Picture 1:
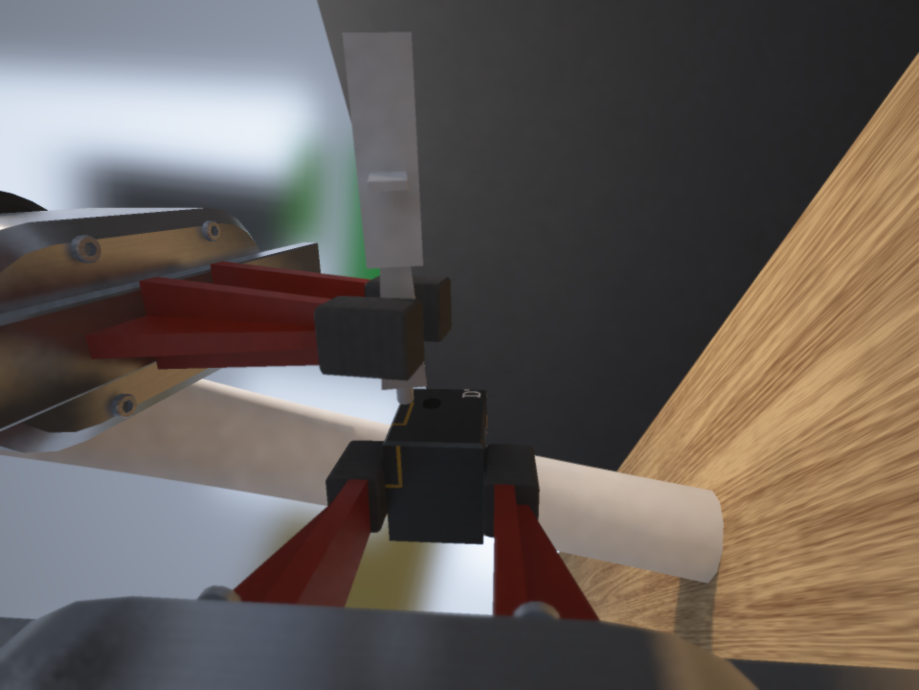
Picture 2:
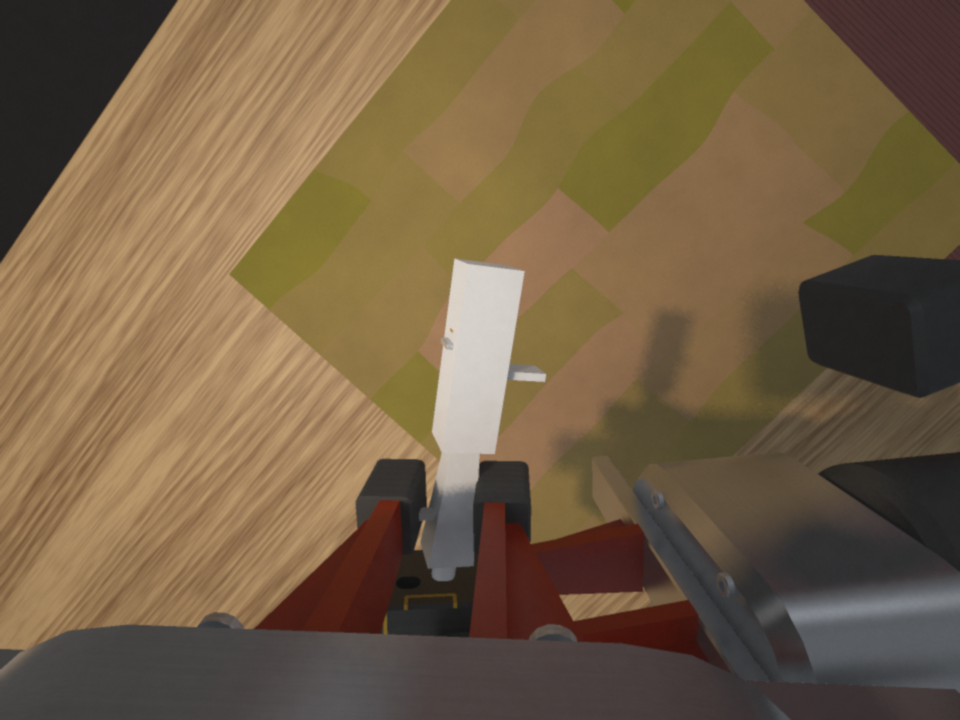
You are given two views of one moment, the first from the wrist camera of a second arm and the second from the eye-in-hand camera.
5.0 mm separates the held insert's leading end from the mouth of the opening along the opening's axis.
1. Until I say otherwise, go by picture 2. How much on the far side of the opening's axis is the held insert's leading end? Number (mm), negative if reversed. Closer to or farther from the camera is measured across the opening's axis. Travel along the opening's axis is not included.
-4.8
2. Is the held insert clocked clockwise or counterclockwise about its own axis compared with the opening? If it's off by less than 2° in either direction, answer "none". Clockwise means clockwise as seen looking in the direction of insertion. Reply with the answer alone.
counterclockwise
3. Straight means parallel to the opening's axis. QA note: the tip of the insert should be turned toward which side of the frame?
Right
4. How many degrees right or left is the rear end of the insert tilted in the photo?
7° right.
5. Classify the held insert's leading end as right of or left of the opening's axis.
right
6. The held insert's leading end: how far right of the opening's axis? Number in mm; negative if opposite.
7.6
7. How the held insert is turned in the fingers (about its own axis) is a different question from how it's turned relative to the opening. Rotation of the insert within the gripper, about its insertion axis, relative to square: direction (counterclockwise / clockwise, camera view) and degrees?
counterclockwise, 20°
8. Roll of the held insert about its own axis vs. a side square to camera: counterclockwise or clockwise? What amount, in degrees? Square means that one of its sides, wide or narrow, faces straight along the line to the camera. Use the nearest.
counterclockwise, 18°
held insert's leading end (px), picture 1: (405, 398)
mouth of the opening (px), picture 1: (431, 403)
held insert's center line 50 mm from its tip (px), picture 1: (386, 151)
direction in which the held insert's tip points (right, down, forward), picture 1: [0.02, 0.89, 0.45]
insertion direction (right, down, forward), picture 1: [0.01, 0.94, 0.34]
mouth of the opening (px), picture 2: (408, 582)
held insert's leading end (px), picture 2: (443, 575)
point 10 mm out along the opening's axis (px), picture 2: (407, 543)
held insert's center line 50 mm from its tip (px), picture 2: (475, 352)
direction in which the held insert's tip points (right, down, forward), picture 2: [-0.14, 0.96, 0.24]
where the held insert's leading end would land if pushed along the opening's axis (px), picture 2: (443, 595)
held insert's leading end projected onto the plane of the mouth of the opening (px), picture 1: (406, 418)
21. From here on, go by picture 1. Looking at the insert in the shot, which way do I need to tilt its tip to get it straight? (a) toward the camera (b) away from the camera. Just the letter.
a
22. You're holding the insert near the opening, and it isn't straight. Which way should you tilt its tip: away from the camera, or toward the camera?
toward
